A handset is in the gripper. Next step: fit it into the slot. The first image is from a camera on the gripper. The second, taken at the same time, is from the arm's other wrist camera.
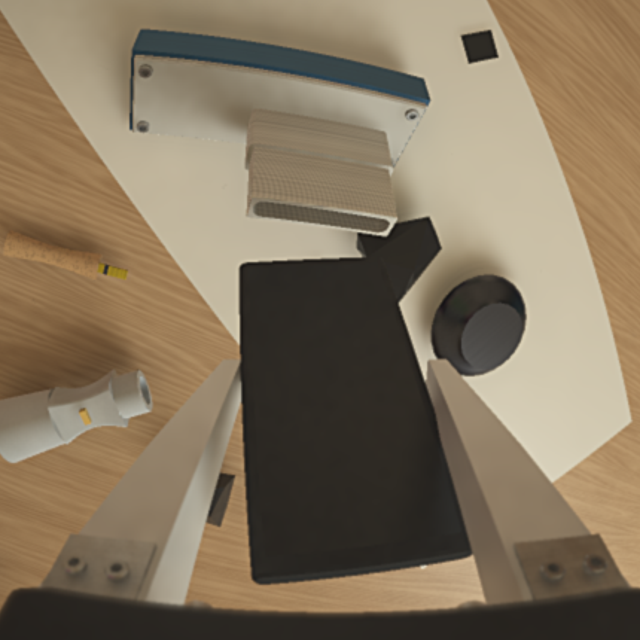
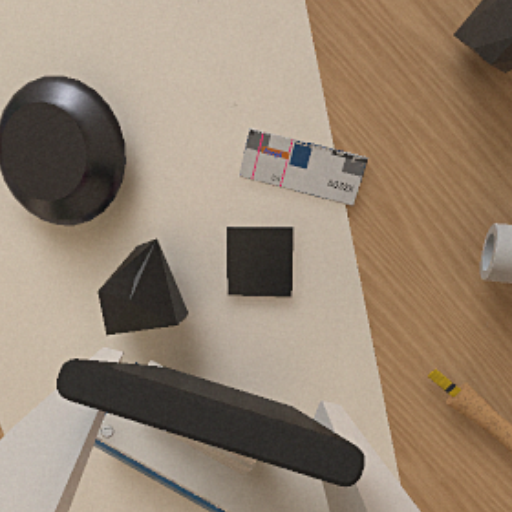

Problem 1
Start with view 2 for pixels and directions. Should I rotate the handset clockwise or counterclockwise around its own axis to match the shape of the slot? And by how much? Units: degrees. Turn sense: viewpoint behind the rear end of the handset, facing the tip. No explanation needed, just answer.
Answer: Clockwise, 12 degrees
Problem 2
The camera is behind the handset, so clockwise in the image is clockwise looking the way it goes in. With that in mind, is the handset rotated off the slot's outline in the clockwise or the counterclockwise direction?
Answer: It's rotated off in the counterclockwise direction.
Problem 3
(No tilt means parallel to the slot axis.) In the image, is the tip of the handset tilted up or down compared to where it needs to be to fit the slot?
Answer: up
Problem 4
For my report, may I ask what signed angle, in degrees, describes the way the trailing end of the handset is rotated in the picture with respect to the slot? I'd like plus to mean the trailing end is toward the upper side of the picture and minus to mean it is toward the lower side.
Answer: -16°
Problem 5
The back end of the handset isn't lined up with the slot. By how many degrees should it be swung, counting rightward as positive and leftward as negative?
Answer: +8°
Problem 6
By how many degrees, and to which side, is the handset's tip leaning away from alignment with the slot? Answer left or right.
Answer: 8 degrees, right
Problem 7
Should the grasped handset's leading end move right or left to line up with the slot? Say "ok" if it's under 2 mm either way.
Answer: Left
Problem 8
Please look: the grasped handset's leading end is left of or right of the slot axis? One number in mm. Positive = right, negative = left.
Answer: 5
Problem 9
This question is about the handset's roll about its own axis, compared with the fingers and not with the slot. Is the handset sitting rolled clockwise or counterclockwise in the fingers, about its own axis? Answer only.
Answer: Clockwise
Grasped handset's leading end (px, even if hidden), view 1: (312, 265)
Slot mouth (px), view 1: (322, 217)
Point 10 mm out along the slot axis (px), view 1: (324, 236)
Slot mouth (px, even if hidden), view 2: (206, 407)
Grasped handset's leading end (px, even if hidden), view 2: (225, 395)
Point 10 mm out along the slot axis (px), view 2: (208, 401)
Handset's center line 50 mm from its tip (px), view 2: (221, 402)
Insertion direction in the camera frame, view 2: [-0.11, 0.30, 0.95]
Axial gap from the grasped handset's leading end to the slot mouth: 24 mm
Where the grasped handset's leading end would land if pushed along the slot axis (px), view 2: (218, 409)
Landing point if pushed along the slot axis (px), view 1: (309, 218)
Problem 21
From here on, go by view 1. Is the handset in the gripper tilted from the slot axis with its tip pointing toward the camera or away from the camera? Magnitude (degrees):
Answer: Away, 18 degrees
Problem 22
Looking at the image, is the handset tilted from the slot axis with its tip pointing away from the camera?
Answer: Yes
